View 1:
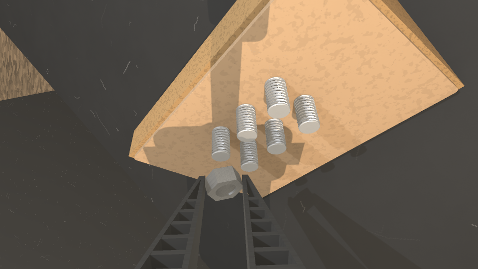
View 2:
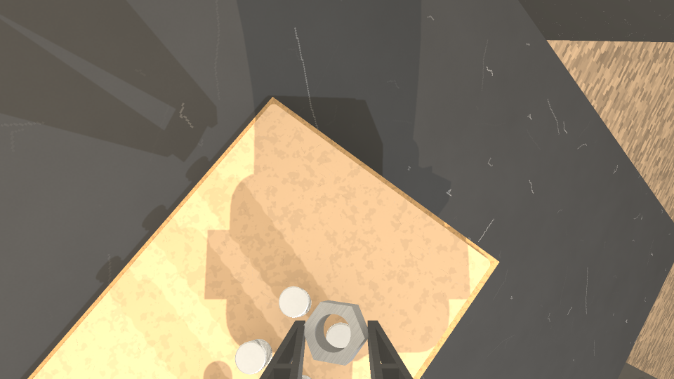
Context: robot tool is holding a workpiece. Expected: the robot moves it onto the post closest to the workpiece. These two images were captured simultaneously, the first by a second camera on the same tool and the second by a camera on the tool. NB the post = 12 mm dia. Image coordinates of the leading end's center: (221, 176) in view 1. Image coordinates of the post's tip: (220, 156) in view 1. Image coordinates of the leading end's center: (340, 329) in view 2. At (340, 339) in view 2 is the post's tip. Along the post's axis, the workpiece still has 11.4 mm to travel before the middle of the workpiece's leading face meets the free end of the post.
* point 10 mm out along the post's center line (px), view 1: (220, 171)
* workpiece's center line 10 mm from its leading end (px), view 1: (225, 190)
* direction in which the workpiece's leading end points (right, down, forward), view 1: [-0.29, -0.72, 0.62]
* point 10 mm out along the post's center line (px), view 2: (341, 341)
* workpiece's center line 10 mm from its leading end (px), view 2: (332, 333)
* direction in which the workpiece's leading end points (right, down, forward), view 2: [0.26, 0.16, 0.95]
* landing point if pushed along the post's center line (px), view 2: (340, 328)
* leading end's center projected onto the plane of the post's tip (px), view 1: (221, 160)
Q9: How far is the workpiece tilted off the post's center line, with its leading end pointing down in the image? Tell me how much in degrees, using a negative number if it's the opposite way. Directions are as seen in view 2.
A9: -4
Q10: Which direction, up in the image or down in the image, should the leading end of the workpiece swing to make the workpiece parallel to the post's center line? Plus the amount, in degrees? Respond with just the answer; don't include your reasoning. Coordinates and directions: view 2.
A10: down, 4°
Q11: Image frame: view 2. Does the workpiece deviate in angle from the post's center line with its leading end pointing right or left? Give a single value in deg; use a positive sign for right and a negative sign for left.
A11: 15
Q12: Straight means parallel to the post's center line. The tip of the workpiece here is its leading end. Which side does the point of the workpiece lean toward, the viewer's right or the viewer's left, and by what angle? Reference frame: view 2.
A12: The viewer's right, 15°
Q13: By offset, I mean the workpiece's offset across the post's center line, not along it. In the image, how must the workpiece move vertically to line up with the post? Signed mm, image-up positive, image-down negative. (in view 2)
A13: -4.0 mm
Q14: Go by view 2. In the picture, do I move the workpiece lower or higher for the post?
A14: Move it lower in the picture.
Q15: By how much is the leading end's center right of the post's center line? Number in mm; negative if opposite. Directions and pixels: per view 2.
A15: -0.2
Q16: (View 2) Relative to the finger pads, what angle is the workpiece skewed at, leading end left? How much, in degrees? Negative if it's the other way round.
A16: -15
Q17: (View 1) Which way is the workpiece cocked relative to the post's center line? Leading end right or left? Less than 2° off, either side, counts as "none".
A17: left
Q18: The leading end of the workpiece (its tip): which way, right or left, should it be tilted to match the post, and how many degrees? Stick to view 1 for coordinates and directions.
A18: Right, 15°
